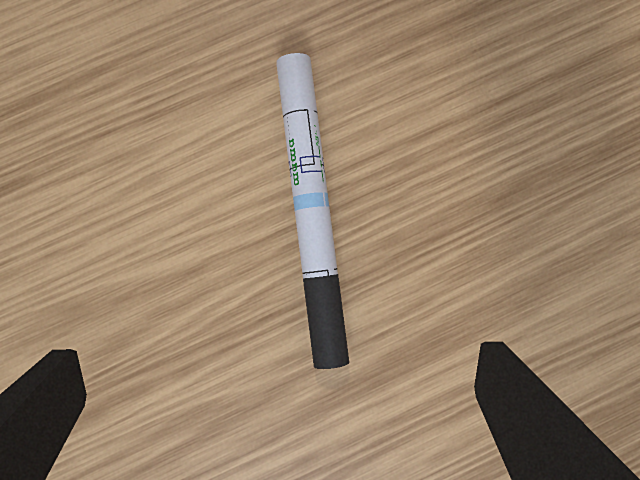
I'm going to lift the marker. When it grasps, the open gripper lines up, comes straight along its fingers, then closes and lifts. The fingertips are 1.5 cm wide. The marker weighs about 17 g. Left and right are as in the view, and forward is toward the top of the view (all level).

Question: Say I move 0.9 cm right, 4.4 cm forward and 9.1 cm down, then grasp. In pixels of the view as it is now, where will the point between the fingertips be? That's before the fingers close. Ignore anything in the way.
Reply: (313, 219)

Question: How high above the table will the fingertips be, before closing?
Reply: 1.8 cm

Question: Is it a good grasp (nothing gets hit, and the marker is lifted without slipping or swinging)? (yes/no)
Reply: no
